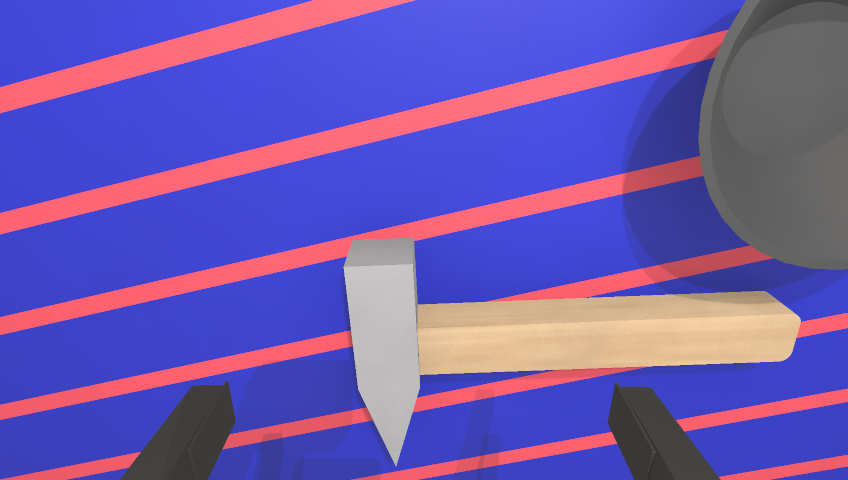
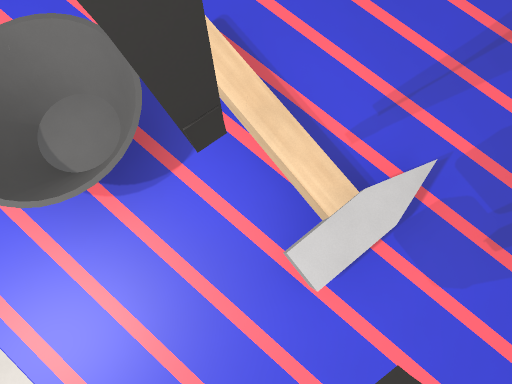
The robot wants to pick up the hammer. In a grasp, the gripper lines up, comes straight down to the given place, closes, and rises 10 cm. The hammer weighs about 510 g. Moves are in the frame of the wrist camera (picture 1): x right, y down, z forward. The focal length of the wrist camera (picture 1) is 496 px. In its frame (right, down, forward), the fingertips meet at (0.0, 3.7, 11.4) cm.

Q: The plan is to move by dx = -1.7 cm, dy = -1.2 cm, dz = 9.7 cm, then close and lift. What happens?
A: It's held firmly, and lifts cleanly.

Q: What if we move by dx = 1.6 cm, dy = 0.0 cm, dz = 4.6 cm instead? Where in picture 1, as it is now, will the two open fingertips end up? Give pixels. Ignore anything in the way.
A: (337, 354) and (606, 355)
